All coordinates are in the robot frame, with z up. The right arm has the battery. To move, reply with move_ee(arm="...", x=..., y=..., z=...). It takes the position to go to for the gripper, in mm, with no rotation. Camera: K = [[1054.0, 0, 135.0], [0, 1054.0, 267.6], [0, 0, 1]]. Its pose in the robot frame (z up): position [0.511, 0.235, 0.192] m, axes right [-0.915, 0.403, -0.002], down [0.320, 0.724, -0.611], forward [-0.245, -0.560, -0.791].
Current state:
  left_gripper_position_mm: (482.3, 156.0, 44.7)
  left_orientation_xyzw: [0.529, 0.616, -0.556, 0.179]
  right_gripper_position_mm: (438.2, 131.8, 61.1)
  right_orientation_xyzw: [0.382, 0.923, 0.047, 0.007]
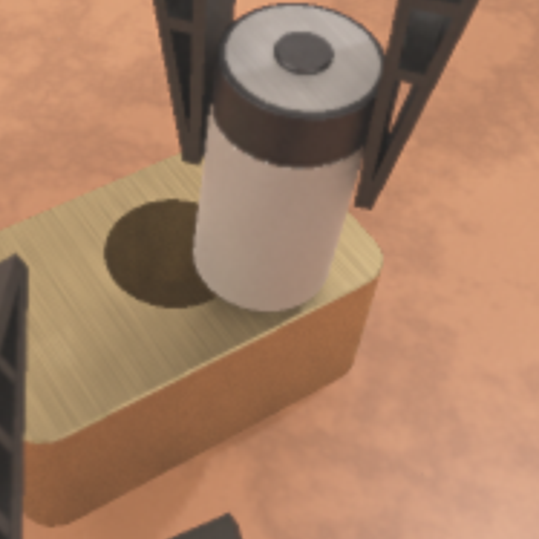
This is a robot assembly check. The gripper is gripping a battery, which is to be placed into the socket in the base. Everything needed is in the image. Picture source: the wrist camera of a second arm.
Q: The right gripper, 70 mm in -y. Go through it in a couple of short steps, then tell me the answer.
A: Now at (438.2, 131.8, 61.1)
Move by (0.0, -70.0, 0.0)
x: 438.2 + 0.0 = 438.2
y: 131.8 - 70.0 = 61.8
z: 61.1 + 0.0 = 61.1
Answer: move_ee(arm="right", x=438.2, y=61.8, z=61.1)
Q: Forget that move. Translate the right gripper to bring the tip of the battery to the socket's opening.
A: move_ee(arm="right", x=452.7, y=123.4, z=60.1)
